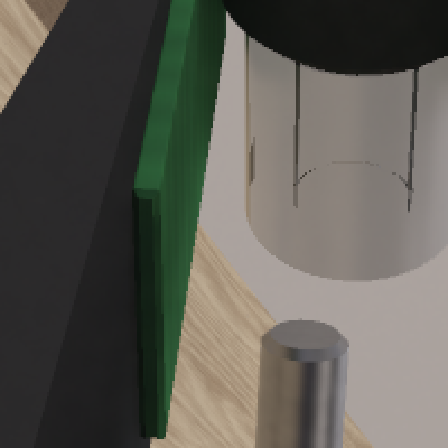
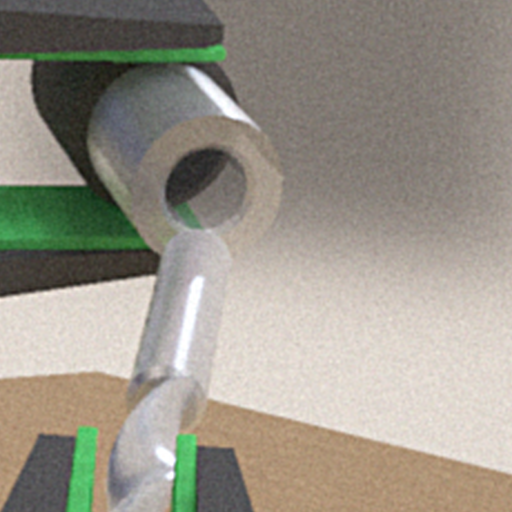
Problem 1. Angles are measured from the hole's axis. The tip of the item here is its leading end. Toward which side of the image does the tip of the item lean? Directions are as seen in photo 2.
Right

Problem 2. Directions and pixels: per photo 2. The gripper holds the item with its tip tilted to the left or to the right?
The tip is tilted to the right.

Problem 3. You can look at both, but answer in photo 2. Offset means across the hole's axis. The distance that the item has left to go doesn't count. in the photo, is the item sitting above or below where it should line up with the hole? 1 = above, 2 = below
2

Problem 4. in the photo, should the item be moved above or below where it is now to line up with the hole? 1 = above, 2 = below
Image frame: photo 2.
1

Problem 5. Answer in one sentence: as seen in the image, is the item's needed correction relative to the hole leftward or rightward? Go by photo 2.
Its needed correction is rightward.

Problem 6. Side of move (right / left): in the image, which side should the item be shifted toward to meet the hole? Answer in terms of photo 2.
Right

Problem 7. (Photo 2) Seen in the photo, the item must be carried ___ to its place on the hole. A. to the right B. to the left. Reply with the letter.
A
